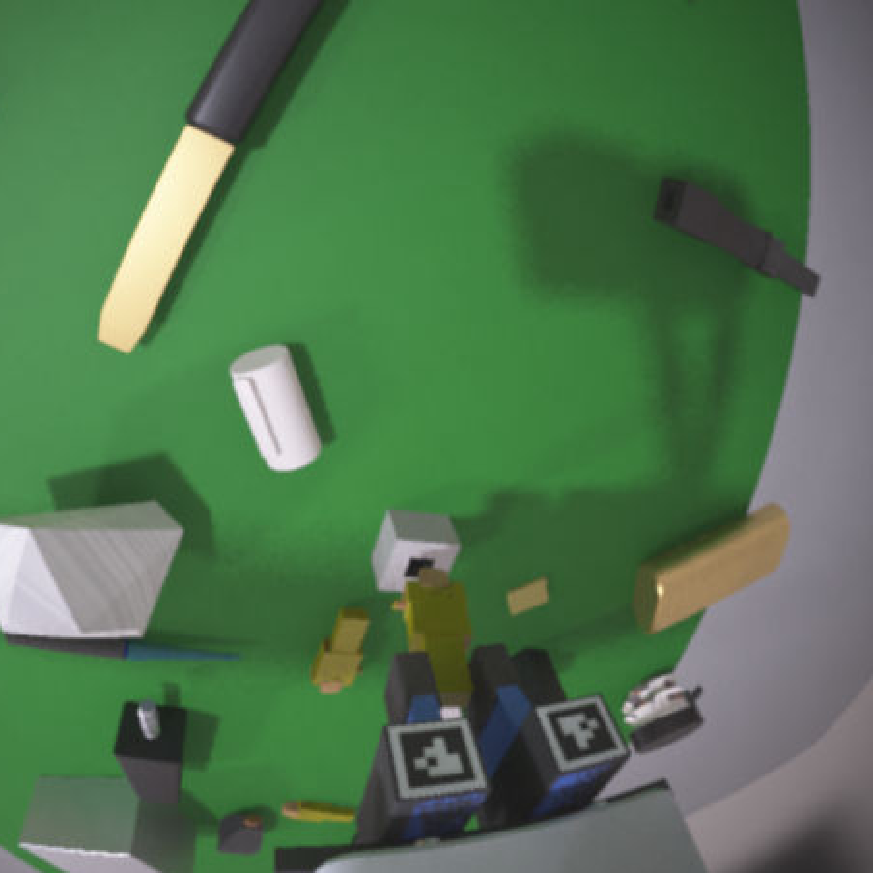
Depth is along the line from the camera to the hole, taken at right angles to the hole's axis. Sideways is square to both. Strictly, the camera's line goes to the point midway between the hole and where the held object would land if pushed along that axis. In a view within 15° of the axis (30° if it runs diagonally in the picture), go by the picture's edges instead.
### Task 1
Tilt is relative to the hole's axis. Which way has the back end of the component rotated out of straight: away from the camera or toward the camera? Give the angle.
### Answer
Toward the camera, 9°
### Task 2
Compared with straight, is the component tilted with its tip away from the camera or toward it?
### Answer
It's tilted with its tip away from the camera.
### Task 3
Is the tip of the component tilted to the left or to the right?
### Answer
The tip is tilted to the right.
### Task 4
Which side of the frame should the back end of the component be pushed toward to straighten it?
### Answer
Right
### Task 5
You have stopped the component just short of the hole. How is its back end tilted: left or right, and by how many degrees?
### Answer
Left, 5°
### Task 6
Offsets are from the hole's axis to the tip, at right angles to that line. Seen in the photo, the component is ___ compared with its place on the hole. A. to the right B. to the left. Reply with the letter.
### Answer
A
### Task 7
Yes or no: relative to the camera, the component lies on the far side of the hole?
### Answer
No
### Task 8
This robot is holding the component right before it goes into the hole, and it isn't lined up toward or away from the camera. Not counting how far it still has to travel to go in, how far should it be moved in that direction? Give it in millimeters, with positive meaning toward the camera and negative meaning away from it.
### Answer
-5 mm
